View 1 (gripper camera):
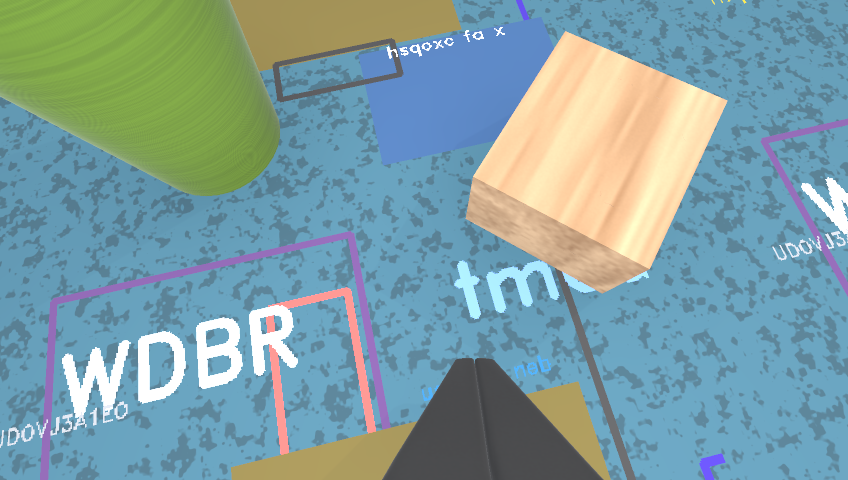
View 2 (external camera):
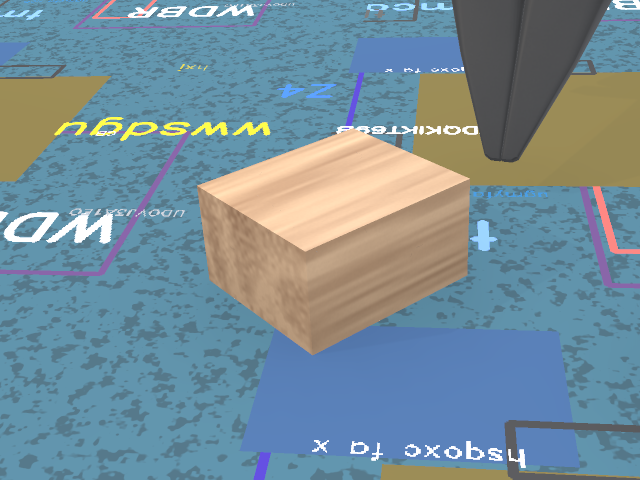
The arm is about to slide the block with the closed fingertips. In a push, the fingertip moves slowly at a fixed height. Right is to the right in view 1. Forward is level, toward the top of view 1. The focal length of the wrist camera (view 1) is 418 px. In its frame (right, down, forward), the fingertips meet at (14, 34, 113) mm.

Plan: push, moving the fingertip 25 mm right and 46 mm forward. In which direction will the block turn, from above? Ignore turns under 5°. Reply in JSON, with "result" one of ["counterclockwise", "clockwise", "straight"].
{"result": "straight"}

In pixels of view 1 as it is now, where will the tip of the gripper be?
(552, 206)

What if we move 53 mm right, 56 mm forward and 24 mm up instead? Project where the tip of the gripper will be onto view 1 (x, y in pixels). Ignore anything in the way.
(683, 133)

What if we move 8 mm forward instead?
(473, 335)

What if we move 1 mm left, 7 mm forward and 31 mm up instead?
(479, 322)
